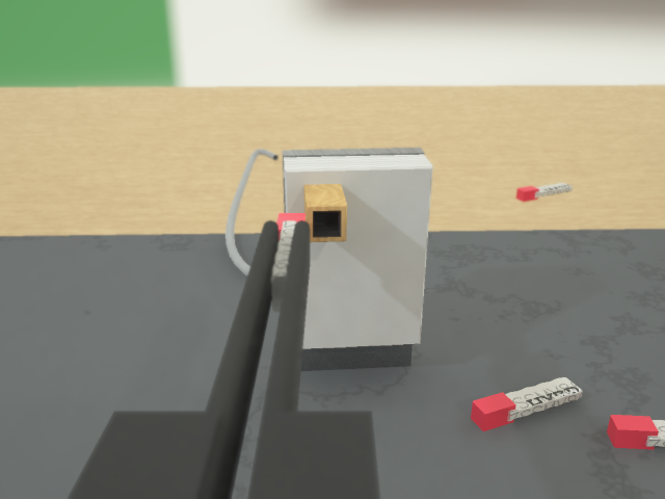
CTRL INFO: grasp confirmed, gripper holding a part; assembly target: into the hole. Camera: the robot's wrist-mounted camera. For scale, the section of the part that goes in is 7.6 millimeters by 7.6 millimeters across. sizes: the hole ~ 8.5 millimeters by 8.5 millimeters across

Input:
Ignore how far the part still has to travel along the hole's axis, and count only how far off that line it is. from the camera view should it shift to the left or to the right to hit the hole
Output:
to the right
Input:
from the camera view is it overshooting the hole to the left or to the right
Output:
to the left
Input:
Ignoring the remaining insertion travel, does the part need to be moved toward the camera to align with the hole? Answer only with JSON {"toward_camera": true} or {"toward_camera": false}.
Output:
{"toward_camera": false}
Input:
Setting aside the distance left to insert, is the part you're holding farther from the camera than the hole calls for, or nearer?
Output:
Nearer
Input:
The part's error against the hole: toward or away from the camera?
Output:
Toward
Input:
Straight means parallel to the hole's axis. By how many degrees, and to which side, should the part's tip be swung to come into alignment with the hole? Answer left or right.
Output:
5 degrees, left
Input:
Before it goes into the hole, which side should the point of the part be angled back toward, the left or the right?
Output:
It should be angled back toward the left.
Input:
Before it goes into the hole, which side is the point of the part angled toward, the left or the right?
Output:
It's angled toward the right.
